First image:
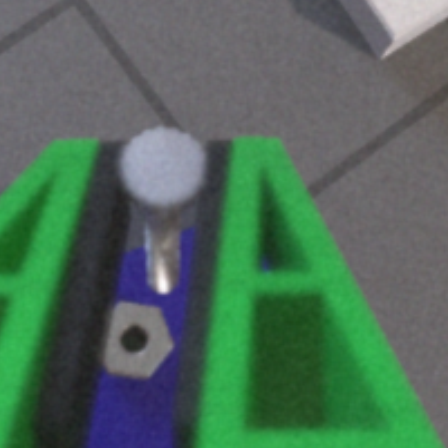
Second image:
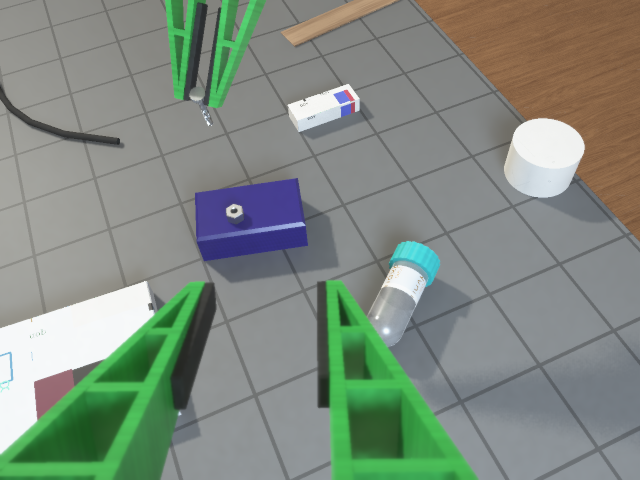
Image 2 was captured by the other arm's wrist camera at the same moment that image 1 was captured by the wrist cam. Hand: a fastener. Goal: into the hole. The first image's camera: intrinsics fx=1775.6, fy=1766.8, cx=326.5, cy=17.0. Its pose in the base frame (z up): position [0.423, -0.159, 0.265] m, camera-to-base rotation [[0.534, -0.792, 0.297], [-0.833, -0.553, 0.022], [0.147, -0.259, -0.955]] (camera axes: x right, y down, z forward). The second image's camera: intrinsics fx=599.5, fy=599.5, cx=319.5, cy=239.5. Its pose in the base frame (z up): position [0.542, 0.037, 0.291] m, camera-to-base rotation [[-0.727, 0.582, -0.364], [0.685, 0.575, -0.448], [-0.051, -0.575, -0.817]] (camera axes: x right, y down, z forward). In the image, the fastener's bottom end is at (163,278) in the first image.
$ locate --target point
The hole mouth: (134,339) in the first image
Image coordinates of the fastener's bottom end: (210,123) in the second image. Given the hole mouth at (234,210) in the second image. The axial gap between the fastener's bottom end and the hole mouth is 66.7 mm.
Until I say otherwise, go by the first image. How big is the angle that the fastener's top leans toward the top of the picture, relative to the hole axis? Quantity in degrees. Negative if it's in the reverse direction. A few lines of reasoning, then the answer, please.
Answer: Tip at (163,278)
20 mm back along its center line: (163,190)
If it were straight, that would be at (177,250)
The difference has a component of 61.1 px toward the top of the picture
At about 11.61 px/mm, that's 61.1 / 11.61 = 5.3 mm
Its top leans asin(5.3 / 20) = 15° that way, so its tip points toward the bottom of the picture
So: 15

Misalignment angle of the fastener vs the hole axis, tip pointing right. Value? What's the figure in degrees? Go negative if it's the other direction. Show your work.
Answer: Tip at (163,278)
20 mm back along its center line: (163,190)
If it were straight, that would be at (177,250)
The difference has a component of 14.6 px left
At about 11.74 px/mm, that's 14.6 / 11.74 = 1.2 mm
Its top leans asin(1.2 / 20) = 3° that way, so its tip points right
So: 3
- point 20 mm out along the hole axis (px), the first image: (141,325)
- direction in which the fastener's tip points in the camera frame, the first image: [-0.08, 0.51, 0.86]
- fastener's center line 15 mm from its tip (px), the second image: (202,106)
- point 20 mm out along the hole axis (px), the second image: (227,187)
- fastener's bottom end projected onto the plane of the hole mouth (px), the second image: (234,210)
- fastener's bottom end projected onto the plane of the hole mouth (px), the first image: (133,338)

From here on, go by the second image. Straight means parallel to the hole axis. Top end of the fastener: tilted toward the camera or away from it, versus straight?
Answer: Toward

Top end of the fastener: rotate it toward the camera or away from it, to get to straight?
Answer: Away
